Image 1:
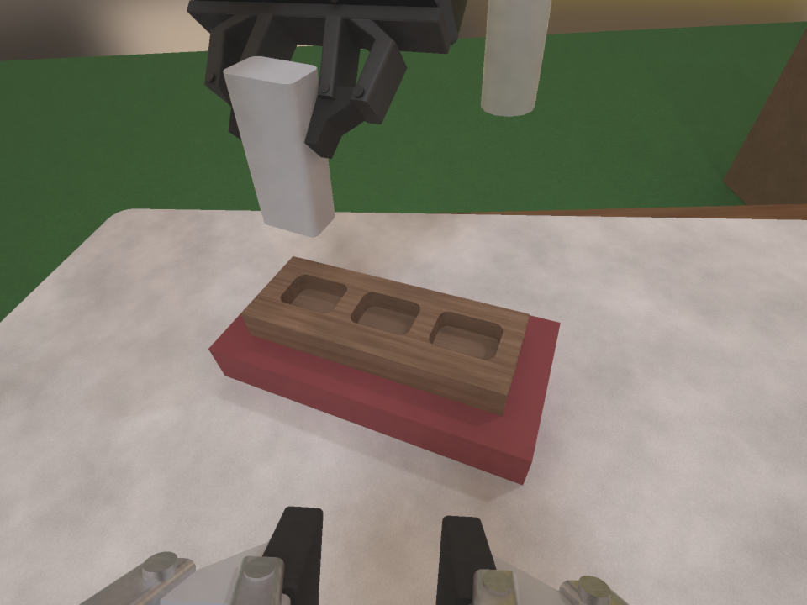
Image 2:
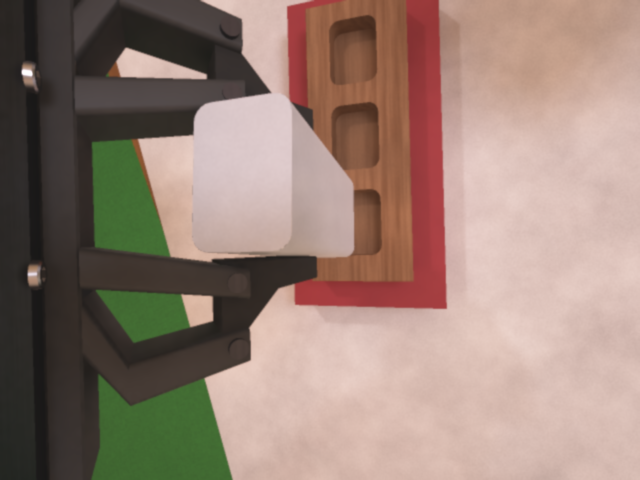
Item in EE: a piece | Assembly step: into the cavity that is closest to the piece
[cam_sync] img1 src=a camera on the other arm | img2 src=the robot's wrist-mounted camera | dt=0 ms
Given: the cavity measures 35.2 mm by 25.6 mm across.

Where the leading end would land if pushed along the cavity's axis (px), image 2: (348, 222)
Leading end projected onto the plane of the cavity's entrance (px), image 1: (318, 287)
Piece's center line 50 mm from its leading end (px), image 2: (278, 193)
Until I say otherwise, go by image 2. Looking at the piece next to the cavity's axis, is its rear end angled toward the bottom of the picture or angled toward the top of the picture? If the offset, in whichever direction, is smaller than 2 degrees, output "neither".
Up
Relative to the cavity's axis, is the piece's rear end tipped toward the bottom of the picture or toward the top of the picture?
Up
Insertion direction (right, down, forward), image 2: [0.26, -0.01, 0.97]
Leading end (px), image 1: (299, 218)
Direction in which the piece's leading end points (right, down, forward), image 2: [0.27, 0.06, 0.96]
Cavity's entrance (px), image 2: (357, 222)
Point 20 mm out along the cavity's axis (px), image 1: (306, 267)
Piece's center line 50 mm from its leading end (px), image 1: (280, 121)
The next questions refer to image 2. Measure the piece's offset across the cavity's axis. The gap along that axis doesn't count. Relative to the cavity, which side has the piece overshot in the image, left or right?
Left
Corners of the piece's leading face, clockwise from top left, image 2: (300, 180), (353, 176), (354, 257), (300, 257)
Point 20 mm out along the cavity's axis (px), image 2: (350, 220)
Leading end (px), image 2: (326, 217)
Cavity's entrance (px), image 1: (314, 293)
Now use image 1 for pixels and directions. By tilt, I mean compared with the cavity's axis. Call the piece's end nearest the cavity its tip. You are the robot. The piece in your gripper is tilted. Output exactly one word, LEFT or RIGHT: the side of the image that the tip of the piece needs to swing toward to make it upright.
RIGHT
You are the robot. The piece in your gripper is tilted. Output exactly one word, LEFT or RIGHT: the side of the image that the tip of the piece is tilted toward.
LEFT
